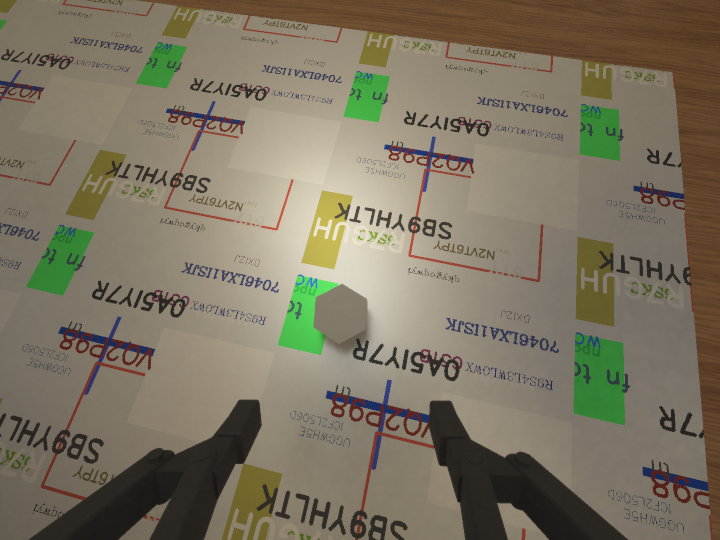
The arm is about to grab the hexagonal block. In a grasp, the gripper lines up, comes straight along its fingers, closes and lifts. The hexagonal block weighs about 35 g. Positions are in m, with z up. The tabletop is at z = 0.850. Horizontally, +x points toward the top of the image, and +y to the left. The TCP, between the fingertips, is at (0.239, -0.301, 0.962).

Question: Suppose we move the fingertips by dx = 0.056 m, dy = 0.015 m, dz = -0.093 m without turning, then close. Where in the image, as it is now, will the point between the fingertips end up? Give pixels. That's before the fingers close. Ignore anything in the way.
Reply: (334, 312)

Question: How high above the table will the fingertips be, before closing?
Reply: 0.019 m

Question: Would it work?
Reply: Yes
